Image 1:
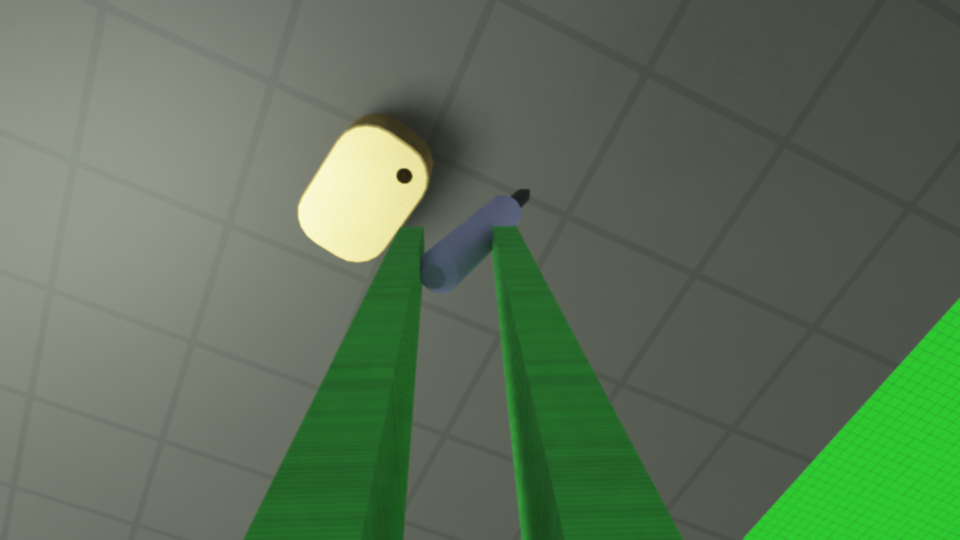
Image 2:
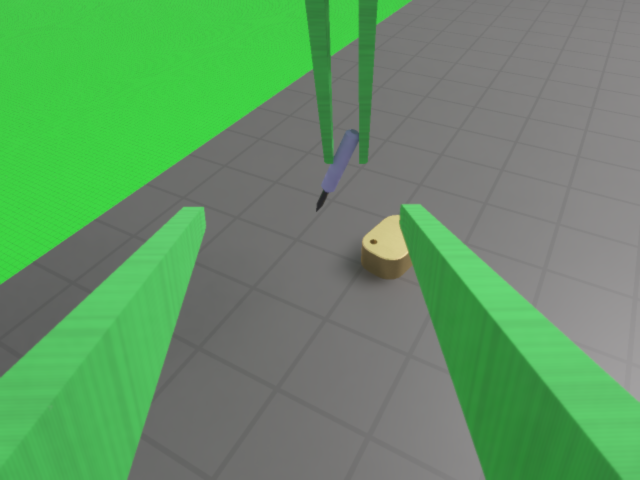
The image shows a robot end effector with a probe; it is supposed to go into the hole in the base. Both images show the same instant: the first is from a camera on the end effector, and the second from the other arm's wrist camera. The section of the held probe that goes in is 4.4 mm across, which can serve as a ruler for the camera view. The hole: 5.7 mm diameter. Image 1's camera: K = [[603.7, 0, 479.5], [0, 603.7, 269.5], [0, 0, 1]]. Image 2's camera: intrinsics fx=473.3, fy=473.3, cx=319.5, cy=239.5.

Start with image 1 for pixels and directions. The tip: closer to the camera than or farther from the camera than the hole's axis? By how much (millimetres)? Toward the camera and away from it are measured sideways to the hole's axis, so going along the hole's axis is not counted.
8.2 mm closer
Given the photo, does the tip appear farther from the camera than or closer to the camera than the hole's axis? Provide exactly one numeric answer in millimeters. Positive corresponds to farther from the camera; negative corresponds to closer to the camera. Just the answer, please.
-8.2
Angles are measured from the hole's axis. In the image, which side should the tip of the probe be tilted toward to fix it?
Left
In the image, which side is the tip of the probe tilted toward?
Right
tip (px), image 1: (529, 190)
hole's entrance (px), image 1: (404, 176)
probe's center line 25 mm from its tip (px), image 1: (500, 216)
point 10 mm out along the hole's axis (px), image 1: (400, 184)
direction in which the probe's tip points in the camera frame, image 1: [0.37, -0.38, 0.85]
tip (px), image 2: (316, 211)
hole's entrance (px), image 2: (373, 241)
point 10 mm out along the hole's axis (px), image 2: (374, 231)
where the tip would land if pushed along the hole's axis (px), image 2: (317, 243)
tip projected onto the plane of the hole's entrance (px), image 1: (523, 165)
